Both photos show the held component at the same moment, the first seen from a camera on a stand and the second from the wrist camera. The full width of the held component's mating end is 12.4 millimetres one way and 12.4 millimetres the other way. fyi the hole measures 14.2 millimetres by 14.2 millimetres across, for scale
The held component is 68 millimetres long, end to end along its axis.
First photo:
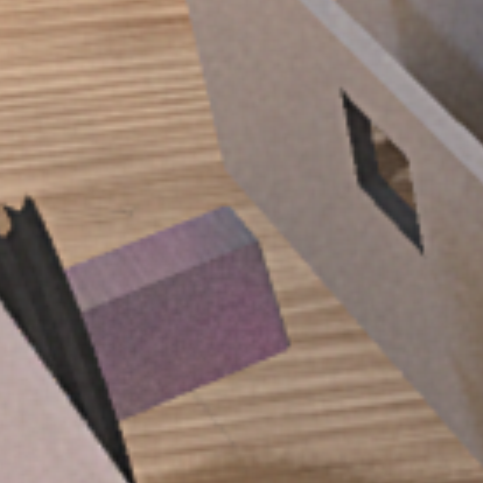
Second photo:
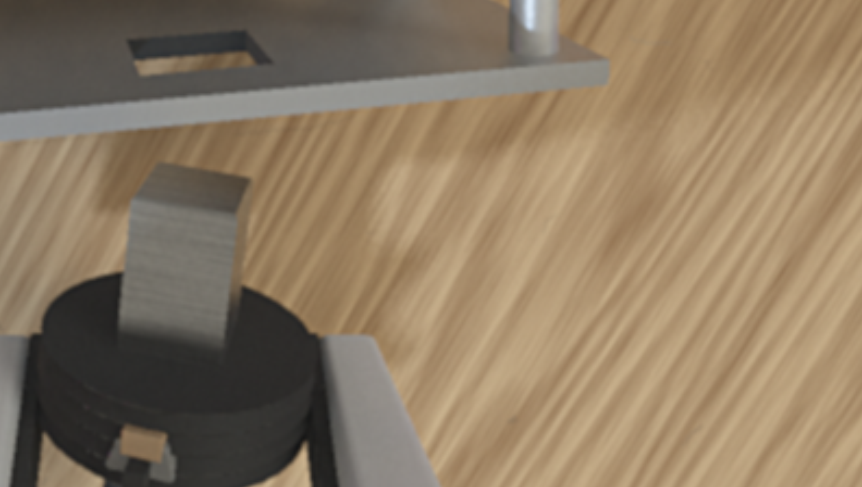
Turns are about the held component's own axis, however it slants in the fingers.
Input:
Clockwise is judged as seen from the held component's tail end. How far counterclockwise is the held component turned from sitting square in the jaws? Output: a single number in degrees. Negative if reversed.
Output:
13

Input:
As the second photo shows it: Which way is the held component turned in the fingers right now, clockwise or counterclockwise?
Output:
Clockwise

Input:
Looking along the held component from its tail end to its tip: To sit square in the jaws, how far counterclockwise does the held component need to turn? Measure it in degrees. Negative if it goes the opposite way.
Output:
-13
